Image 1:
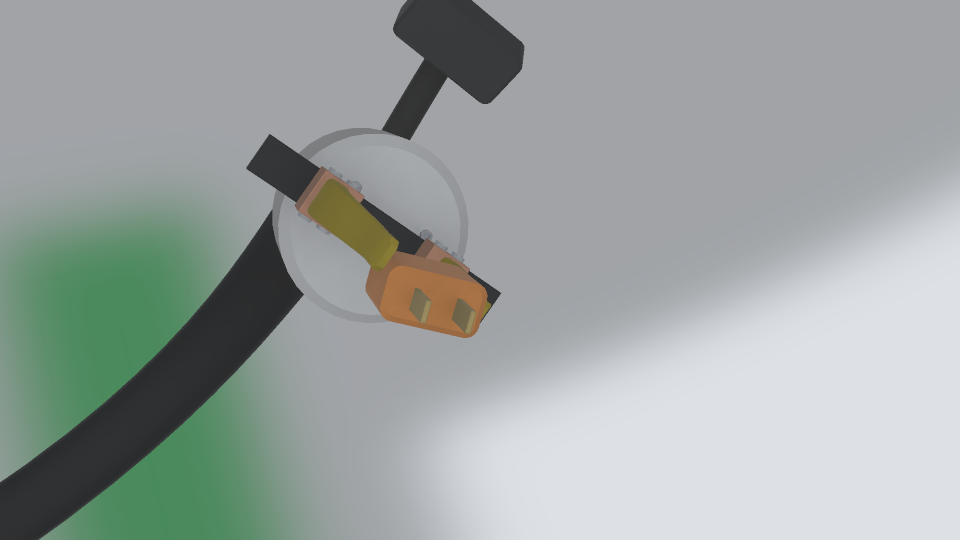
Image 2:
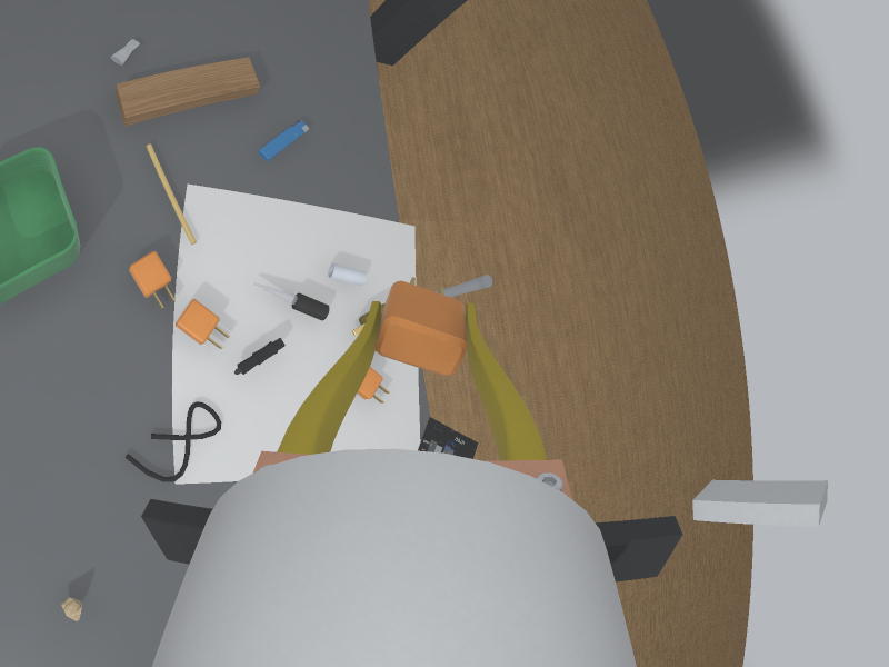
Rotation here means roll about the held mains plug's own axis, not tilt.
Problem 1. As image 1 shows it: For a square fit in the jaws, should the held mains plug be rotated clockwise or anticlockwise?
Clockwise
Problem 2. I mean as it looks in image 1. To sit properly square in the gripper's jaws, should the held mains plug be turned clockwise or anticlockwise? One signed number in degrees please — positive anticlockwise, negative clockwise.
-20
